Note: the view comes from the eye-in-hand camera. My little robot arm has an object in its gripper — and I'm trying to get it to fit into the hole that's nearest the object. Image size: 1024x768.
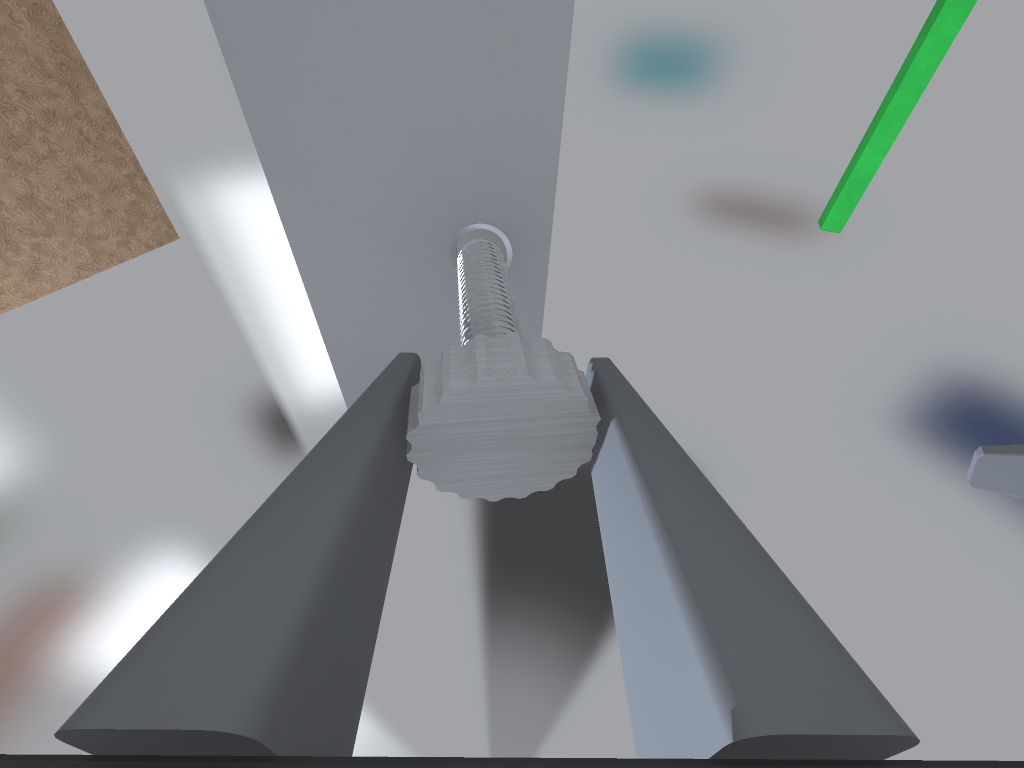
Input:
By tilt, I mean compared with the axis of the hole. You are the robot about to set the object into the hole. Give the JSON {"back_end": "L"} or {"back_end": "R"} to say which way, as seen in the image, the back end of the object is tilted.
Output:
{"back_end": "R"}
